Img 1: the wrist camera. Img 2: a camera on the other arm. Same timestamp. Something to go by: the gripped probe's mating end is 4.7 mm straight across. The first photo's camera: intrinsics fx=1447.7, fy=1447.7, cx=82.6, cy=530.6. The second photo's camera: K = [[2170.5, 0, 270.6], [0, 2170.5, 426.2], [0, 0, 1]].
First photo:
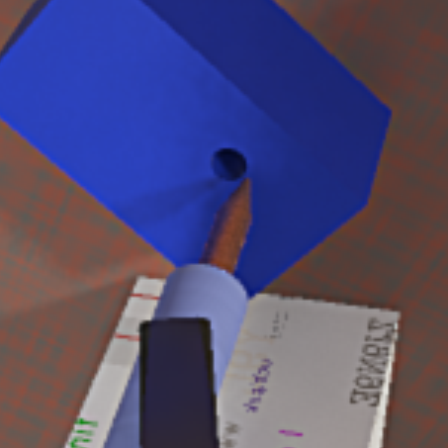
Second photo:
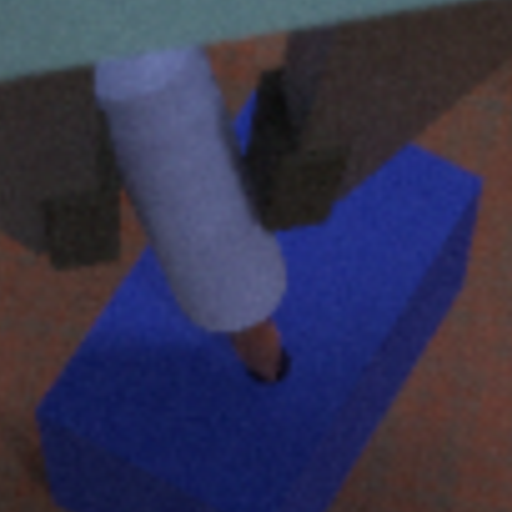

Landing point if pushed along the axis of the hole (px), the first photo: x=251, y=167
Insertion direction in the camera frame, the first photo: [0.28, -0.70, 0.66]
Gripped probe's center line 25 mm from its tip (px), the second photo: x=223, y=263
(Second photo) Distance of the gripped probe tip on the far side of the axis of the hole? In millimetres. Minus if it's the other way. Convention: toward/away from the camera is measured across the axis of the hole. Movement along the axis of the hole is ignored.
-3
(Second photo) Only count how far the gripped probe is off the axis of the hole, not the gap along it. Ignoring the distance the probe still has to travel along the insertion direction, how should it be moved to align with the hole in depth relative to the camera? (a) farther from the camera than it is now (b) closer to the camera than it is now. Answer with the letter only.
a
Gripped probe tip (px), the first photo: x=247, y=179
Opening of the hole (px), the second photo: x=267, y=363
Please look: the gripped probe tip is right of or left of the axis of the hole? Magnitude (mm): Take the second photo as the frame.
1 mm right
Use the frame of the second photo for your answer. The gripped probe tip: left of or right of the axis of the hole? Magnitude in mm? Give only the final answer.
1 mm right
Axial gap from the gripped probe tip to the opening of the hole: 3 mm
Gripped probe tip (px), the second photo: x=272, y=378
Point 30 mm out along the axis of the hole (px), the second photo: x=270, y=222
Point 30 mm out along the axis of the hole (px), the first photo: x=177, y=293
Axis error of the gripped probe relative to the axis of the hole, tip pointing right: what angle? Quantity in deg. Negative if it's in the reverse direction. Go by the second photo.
12
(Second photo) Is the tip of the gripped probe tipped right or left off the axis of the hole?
Right
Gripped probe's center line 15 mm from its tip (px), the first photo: x=219, y=259
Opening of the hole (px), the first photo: x=228, y=164
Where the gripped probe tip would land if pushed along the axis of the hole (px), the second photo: x=272, y=390
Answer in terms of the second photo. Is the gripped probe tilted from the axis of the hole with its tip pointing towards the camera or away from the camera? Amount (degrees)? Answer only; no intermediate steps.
0 degrees
